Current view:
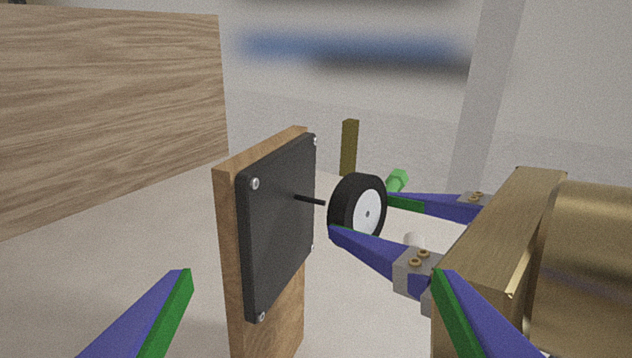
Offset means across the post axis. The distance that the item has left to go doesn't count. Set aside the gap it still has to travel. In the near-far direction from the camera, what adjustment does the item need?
Move it nearer the camera.

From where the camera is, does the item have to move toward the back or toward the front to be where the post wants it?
front

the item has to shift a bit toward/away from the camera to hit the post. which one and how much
toward, 3.6 mm

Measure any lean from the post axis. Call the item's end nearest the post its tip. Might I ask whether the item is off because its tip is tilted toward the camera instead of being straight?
No

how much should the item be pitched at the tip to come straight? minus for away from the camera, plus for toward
+19.4°
